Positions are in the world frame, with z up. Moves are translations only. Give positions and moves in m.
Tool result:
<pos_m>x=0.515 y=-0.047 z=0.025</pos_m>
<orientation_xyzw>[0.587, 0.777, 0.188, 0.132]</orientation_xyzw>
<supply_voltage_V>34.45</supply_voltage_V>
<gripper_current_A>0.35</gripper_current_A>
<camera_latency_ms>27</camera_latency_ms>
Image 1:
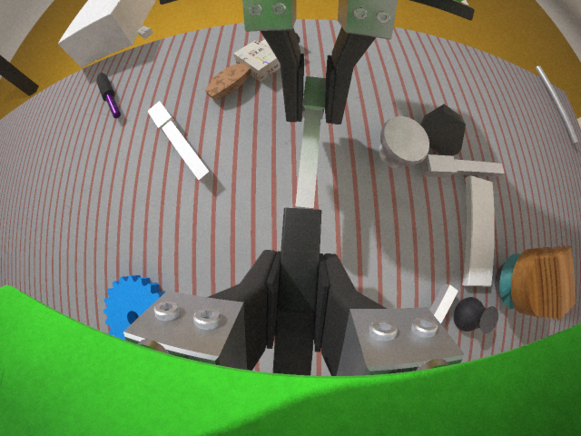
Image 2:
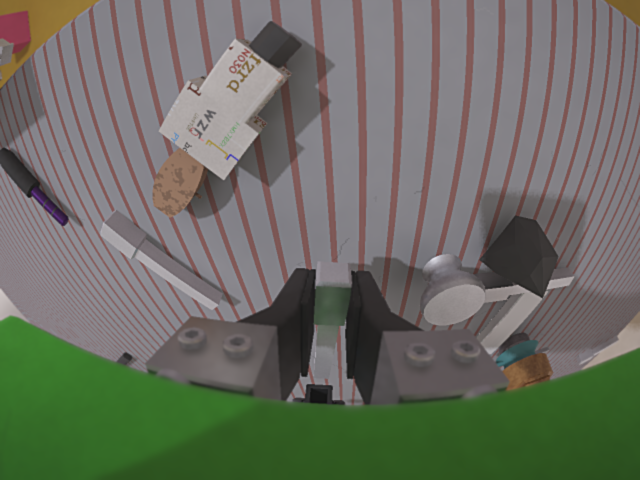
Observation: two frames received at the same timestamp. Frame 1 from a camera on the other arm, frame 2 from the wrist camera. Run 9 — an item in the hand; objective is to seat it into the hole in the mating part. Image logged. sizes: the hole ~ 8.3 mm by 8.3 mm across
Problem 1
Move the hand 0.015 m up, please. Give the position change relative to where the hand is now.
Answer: x=0.000 y=0.000 z=0.015

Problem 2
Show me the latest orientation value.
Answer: [0.587, 0.777, 0.188, 0.132]
